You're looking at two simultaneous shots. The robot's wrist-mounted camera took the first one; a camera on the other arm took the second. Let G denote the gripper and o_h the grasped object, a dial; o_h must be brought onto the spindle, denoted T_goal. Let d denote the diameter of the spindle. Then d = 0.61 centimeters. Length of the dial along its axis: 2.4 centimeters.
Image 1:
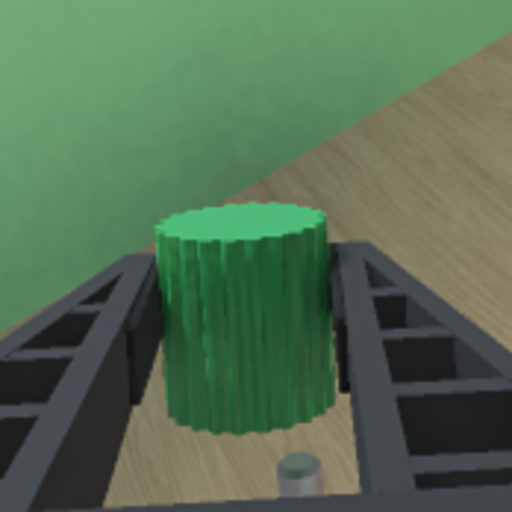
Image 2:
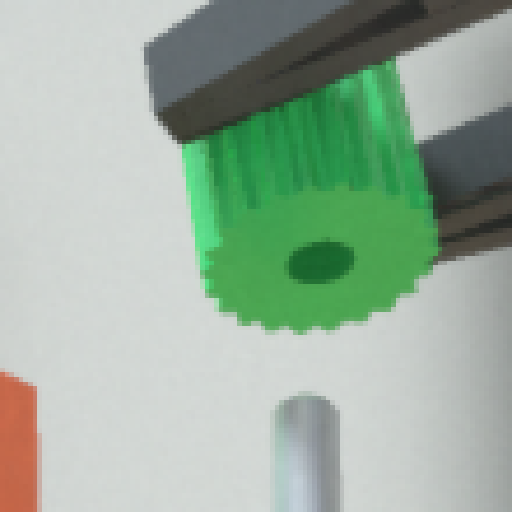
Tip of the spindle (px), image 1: (297, 460)
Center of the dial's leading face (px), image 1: (251, 403)
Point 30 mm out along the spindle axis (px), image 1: (273, 253)
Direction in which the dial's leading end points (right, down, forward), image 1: [0.05, 1.00, 0.07]
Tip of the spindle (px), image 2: (305, 404)
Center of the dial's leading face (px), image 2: (320, 262)
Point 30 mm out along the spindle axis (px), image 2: (299, 133)
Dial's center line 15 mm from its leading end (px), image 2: (296, 140)
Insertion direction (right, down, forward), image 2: [0.05, 0.85, -0.53]
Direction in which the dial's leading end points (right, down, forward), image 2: [0.18, 0.77, -0.61]
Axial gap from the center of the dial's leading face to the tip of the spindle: 11.4 mm
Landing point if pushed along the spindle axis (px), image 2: (323, 372)
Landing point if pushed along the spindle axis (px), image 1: (261, 481)
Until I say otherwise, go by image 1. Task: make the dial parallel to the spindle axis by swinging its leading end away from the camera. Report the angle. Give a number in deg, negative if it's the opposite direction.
+9
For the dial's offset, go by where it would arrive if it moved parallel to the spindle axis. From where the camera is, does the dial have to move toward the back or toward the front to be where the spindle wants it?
back
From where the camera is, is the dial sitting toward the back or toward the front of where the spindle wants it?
front
